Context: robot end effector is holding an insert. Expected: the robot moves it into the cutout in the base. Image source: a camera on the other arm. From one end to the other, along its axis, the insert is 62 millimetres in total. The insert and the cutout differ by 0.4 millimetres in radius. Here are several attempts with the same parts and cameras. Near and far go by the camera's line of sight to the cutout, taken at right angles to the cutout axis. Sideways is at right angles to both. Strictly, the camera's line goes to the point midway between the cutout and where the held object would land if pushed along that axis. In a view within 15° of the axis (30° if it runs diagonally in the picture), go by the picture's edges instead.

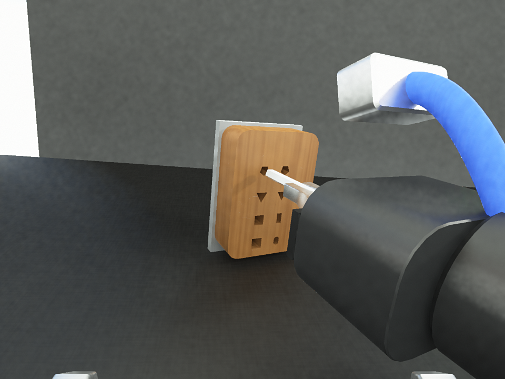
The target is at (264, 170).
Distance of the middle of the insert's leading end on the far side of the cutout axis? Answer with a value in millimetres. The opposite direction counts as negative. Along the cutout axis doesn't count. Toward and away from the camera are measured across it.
0.0
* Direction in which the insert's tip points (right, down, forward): [-0.46, -0.29, 0.84]
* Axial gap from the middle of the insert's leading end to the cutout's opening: 8.5 mm

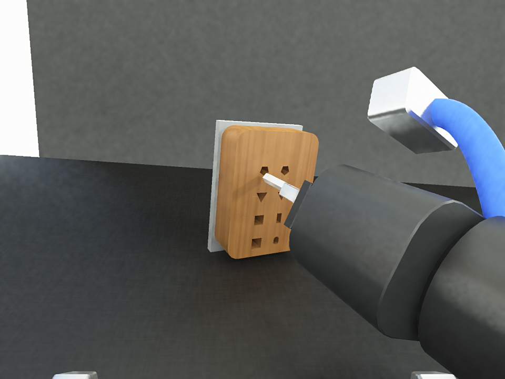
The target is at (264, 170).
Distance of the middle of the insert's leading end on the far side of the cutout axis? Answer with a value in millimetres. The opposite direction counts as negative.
+2.3
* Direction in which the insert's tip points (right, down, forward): [-0.46, -0.29, 0.84]
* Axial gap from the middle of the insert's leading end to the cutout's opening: 4.4 mm

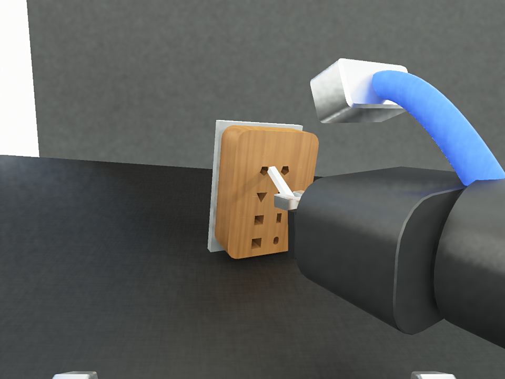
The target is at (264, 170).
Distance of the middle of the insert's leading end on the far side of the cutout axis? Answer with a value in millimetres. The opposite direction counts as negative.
+4.3
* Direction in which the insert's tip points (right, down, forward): [-0.29, -0.56, 0.77]
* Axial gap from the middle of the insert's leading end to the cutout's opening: 2.8 mm

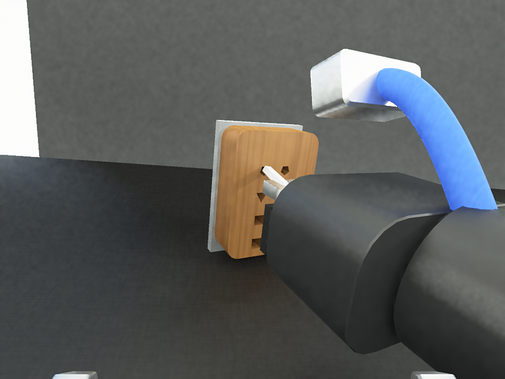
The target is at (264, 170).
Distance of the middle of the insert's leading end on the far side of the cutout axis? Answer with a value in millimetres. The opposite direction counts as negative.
+0.3
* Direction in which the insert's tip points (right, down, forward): [-0.23, -0.31, 0.92]
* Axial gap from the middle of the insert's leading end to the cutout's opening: 2.3 mm

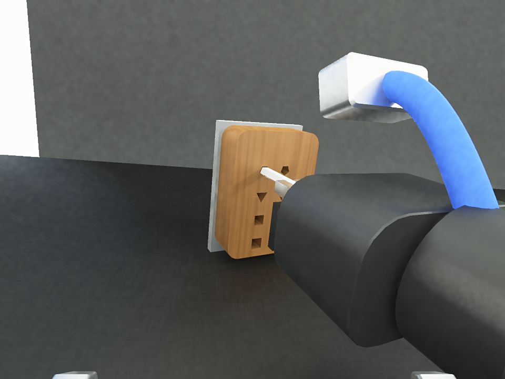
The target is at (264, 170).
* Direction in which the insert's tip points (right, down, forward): [-0.42, -0.29, 0.86]
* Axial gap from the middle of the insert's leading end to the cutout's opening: 0.3 mm

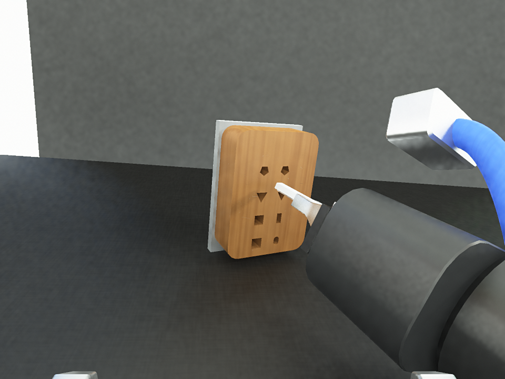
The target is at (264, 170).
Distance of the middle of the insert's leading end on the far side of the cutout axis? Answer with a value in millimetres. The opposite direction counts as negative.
+11.8
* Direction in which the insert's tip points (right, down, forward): [-0.43, -0.29, 0.85]
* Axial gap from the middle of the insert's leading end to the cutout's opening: 11.7 mm
